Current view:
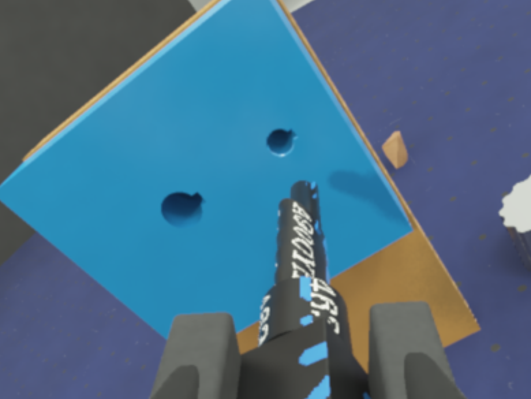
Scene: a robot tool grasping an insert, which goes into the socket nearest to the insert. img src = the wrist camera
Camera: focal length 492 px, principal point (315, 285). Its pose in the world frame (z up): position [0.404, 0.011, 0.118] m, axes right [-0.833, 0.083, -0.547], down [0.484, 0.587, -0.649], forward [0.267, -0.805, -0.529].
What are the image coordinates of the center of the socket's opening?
(280, 142)
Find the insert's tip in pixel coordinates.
(302, 191)
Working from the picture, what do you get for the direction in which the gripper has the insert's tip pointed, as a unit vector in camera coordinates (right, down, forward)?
[-0.03, -0.60, 0.80]
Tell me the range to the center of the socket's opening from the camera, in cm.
10.0 cm
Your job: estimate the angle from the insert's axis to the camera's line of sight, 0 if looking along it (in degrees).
26
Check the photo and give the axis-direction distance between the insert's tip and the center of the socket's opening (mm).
11.0
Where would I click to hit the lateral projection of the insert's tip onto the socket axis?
(281, 164)
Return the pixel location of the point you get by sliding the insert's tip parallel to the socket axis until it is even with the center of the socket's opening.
(299, 167)
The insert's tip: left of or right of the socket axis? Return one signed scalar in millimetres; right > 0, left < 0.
3.2
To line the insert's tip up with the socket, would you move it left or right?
left
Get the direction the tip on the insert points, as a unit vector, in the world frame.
[-0.05, -1.00, -0.02]
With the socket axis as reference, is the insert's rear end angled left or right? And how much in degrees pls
3° left
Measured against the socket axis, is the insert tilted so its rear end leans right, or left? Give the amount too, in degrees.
3° left
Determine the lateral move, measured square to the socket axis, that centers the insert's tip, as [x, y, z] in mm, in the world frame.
[0.1, 0.0, 6.3]
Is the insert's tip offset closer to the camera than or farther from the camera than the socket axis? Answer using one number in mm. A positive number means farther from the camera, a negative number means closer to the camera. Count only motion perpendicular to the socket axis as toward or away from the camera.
5.4
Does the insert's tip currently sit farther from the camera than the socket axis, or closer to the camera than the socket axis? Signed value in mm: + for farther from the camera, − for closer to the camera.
5.4
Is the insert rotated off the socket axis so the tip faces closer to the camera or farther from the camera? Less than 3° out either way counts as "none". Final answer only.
none
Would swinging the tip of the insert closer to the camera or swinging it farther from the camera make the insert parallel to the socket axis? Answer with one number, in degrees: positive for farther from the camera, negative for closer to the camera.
1
